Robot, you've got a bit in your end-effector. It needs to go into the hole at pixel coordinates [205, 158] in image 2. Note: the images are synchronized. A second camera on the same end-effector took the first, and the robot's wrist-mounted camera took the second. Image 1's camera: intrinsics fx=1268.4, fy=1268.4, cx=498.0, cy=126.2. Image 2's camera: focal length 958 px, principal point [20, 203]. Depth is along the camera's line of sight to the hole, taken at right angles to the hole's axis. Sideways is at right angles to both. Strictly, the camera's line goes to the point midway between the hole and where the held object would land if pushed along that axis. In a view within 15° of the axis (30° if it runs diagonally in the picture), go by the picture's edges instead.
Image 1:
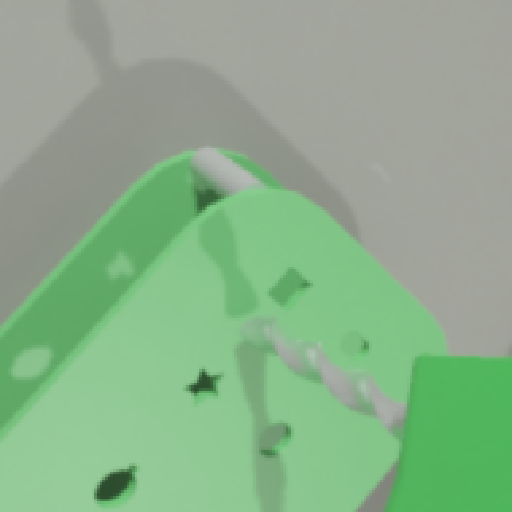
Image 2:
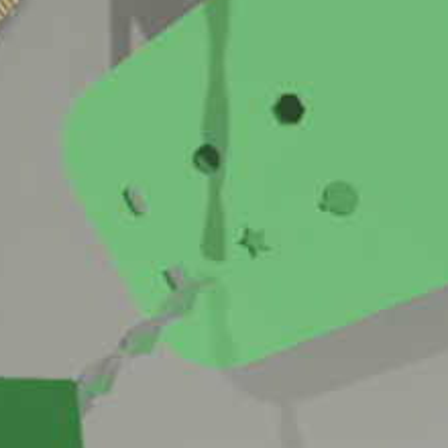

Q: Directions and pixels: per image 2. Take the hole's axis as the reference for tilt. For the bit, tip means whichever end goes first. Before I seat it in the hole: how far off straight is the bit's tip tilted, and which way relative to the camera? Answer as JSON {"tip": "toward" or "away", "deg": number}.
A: {"tip": "toward", "deg": 6}
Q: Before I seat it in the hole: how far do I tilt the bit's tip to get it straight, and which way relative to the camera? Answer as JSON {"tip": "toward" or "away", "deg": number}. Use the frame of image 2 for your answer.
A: {"tip": "away", "deg": 6}
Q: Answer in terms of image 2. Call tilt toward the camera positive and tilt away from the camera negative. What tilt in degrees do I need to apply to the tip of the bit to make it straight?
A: -6°
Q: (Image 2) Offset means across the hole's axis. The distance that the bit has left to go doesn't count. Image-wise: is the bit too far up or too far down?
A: Too far down
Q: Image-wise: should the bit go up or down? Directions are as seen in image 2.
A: Up
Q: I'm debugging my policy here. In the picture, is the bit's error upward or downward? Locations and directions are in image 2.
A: Downward
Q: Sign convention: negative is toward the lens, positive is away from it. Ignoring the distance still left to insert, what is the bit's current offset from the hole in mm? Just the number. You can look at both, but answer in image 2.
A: 11.5
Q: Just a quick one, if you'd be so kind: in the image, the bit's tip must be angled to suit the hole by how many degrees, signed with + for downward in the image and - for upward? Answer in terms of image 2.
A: +6°
